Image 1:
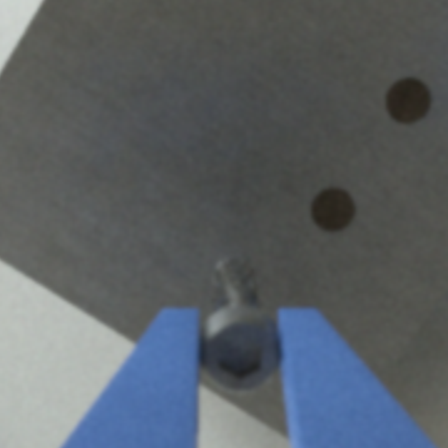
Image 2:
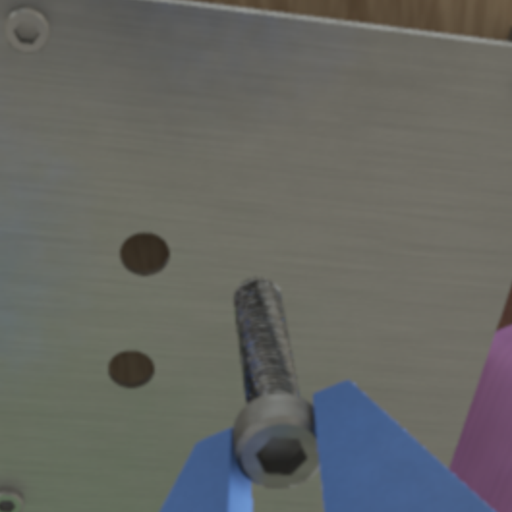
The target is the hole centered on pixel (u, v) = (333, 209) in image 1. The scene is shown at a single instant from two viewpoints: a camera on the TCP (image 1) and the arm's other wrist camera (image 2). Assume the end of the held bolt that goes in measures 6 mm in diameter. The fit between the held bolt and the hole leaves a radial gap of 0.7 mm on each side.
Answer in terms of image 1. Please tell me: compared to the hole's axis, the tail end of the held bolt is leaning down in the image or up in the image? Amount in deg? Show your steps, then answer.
Tip at (233, 278)
30 mm back along its center line: (240, 349)
If it were straight, that would be at (242, 337)
The difference has a component of 13.0 px down in the image
At about 8.54 px/mm, that's 13.0 / 8.54 = 1.5 mm
Its tail end leans asin(1.5 / 30) = 3° that way, so its tip points up in the image
So: Down, 3°
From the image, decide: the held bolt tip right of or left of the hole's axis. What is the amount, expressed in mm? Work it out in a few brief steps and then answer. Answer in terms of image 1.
Tip at (233, 278), hole at (333, 209)
Gap along the axis ≈ 30.7 mm
Pushed straight in, it lands at (228, 237)
Its miss has a component of 104.3 px left
Scale that way ≈ 6.05 px/mm
Offset = 104.3 / 6.05 = 17.2 mm
So: Left, 17.2 mm
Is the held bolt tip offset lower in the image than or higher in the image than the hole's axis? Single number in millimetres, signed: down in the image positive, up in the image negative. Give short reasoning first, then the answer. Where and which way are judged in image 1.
Tip at (233, 278), hole at (333, 209)
Gap along the axis ≈ 30.7 mm
Pushed straight in, it lands at (228, 237)
Its miss has a component of 27.2 px down in the image
Scale that way ≈ 5.99 px/mm
Offset = 27.2 / 5.99 = 4.5 mm
So: 4.5
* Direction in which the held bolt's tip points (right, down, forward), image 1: [0.00, -0.32, 0.95]
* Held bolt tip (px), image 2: (257, 297)
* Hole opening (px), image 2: (144, 254)
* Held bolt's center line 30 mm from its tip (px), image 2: (279, 442)
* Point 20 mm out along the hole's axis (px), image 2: (147, 330)
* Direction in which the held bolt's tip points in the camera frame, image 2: [-0.07, -0.59, 0.81]
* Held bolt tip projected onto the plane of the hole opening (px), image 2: (237, 181)
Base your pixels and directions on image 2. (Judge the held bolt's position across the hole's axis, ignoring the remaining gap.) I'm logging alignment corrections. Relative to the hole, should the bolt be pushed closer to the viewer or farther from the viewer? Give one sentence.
It should be pushed farther from the viewer.
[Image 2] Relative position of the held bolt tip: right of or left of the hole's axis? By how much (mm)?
Right, 14.5 mm
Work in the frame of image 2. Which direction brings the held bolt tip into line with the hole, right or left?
Left
